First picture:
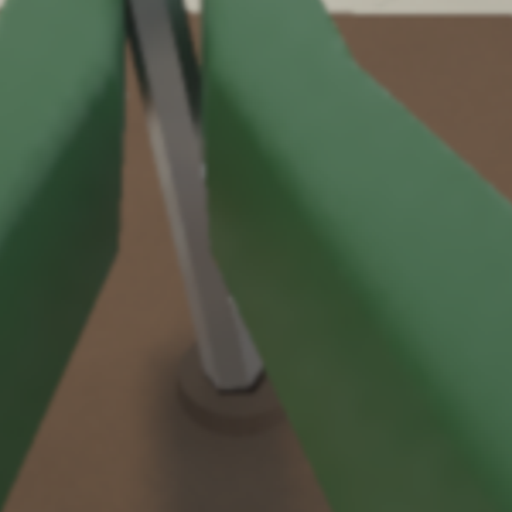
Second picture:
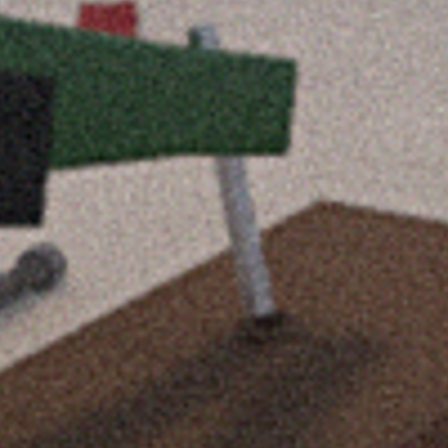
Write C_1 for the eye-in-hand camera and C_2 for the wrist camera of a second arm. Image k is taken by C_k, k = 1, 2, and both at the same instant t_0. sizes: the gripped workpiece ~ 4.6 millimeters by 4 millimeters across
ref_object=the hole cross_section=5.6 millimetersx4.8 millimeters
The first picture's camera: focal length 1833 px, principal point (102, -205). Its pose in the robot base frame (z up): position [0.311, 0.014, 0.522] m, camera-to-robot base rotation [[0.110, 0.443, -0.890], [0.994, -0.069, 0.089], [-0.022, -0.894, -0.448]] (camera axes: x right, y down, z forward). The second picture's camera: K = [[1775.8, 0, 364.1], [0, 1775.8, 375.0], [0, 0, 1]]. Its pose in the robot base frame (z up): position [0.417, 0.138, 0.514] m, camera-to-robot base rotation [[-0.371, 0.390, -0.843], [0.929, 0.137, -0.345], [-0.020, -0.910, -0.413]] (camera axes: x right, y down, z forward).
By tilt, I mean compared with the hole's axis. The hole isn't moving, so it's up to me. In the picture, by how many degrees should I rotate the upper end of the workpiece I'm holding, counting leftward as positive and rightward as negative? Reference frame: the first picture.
-10°
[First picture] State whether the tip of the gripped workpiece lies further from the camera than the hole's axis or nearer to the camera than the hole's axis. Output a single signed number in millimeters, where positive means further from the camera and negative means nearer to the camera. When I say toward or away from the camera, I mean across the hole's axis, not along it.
-2.2
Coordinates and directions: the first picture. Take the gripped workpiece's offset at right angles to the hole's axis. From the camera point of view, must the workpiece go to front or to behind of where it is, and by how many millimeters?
To behind, 2.2 mm
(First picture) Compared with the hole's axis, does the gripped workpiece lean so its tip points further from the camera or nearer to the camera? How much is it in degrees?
1° further
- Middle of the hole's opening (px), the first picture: (236, 372)
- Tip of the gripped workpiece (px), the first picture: (234, 371)
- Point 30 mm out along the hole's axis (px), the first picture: (240, 65)
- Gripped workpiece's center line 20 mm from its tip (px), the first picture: (190, 173)
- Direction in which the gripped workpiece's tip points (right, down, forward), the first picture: [0.20, 0.88, 0.44]
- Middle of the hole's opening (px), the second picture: (269, 321)
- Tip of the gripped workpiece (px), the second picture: (259, 312)
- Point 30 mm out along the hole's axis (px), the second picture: (260, 122)
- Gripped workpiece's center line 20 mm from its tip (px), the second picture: (232, 179)
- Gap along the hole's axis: 2.2 mm
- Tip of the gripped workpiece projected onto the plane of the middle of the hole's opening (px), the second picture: (260, 326)
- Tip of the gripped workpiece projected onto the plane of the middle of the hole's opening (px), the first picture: (234, 392)
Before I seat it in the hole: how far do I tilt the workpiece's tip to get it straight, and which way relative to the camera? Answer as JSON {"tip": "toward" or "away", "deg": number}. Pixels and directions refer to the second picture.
{"tip": "away", "deg": 5}
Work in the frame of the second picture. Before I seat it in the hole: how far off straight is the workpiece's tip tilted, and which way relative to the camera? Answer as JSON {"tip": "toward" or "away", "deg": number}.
{"tip": "toward", "deg": 5}
